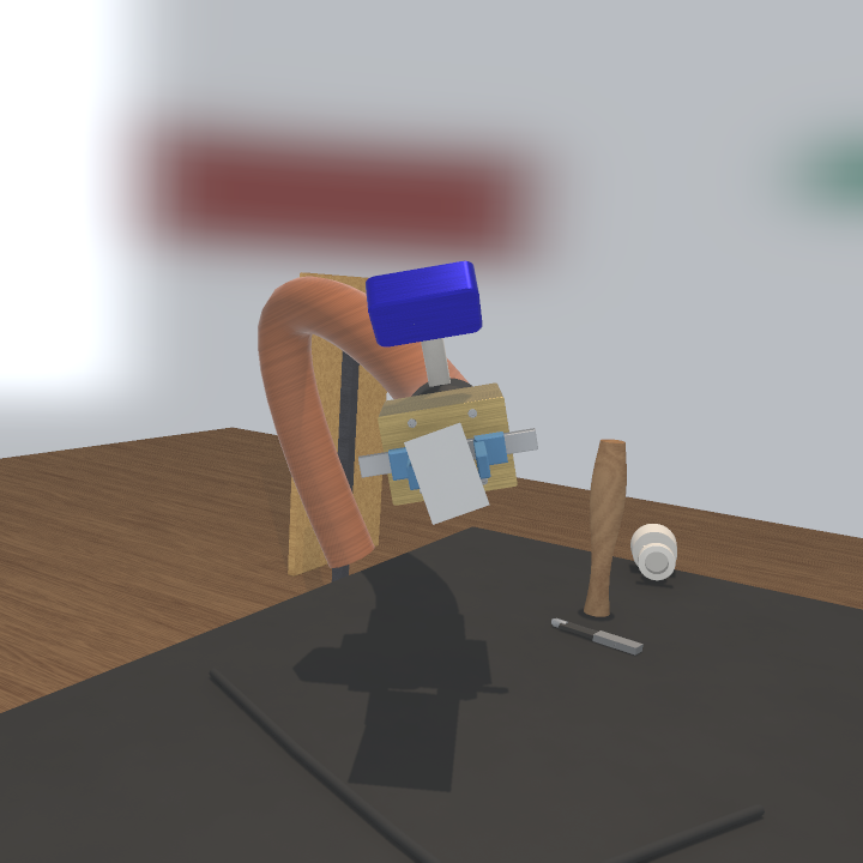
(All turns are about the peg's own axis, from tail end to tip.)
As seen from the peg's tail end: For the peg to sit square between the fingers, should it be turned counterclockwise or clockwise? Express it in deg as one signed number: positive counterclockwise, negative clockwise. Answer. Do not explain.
10.4
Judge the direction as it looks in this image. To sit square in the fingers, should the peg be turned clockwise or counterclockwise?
Clockwise
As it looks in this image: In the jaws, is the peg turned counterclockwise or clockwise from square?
Counterclockwise
